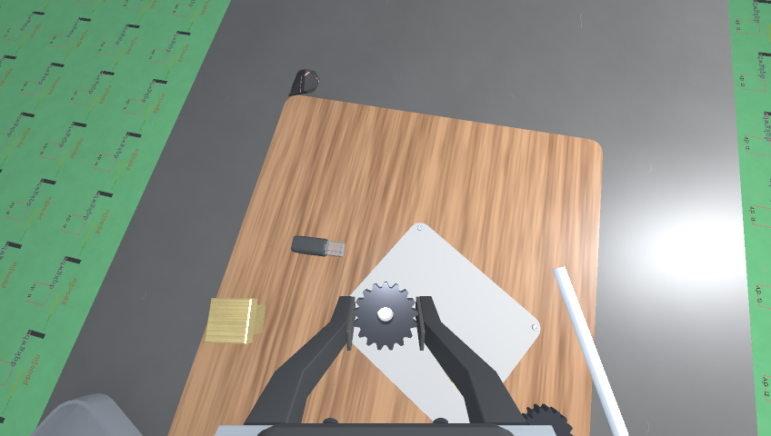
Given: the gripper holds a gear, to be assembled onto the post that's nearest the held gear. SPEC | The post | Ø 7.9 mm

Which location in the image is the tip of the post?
(384,310)
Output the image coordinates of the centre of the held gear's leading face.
(385,312)
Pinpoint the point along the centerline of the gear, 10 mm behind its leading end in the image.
(385,315)
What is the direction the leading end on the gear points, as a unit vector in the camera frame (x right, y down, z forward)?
[0.01, 0.15, 0.99]
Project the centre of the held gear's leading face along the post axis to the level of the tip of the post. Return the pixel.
(385,312)
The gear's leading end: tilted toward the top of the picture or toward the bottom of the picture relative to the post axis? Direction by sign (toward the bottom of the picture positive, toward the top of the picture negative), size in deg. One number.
-3
